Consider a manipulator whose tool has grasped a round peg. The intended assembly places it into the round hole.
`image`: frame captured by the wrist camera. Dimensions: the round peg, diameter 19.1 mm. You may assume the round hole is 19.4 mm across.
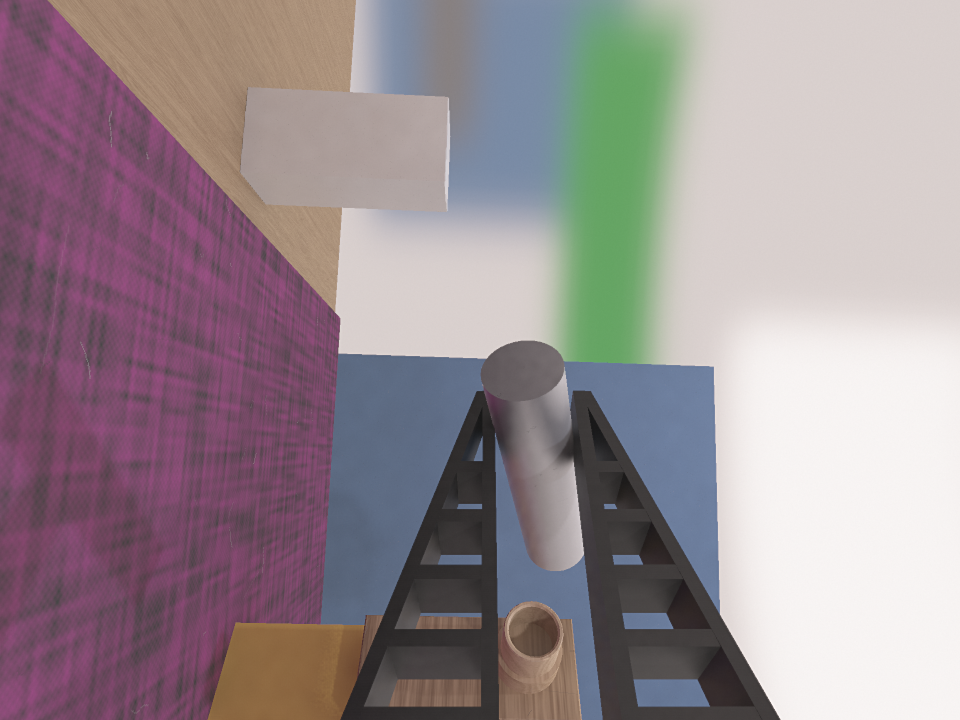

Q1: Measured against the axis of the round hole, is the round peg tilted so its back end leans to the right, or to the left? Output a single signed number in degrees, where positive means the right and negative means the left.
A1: -12

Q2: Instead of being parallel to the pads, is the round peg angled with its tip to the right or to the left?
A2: right

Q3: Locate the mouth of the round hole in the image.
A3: (533, 630)

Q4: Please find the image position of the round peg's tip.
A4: (555, 542)

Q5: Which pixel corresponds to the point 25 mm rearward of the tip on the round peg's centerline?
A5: (547, 498)

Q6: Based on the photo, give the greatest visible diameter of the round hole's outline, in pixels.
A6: 51

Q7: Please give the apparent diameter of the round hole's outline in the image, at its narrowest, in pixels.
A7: 47

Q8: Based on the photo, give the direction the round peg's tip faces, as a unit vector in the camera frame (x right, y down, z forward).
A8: [0.17, 0.70, 0.69]

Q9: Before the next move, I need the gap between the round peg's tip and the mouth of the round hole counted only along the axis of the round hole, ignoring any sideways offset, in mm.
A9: 68.3

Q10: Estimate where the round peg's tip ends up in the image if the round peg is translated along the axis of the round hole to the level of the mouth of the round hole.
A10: (533, 630)

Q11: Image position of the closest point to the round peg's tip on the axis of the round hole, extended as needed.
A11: (555, 542)
